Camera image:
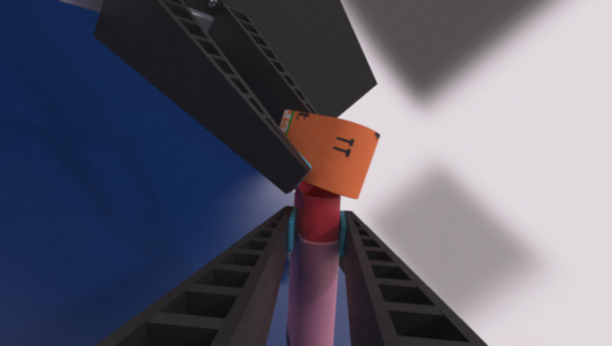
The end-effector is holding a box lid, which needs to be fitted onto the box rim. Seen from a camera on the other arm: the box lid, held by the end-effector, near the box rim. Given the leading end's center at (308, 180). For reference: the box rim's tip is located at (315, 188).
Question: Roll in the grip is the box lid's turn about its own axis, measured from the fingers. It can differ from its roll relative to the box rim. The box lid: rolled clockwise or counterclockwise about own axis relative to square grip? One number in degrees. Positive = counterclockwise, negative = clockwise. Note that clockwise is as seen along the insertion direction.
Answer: -22
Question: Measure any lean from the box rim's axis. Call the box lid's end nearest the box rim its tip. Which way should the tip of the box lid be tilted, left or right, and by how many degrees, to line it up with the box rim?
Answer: Right, 16 degrees
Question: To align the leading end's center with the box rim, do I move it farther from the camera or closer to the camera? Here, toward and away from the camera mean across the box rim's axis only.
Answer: Farther
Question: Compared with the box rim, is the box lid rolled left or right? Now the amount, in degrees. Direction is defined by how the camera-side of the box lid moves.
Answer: 32 degrees right
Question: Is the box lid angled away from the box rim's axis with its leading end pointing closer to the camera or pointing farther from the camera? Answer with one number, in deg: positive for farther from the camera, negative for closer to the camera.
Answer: -6
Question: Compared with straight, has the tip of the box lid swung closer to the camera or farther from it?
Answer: closer
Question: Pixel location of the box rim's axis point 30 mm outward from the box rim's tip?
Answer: (319, 120)
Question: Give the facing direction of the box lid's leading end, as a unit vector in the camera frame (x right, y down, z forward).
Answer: [-0.32, 0.95, 0.05]
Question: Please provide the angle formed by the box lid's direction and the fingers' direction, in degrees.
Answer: 63
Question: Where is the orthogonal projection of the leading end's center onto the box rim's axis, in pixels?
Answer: (316, 178)
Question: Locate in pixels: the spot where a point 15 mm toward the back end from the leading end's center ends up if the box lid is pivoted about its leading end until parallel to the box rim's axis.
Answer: (310, 144)
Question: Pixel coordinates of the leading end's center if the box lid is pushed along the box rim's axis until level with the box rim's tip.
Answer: (308, 191)
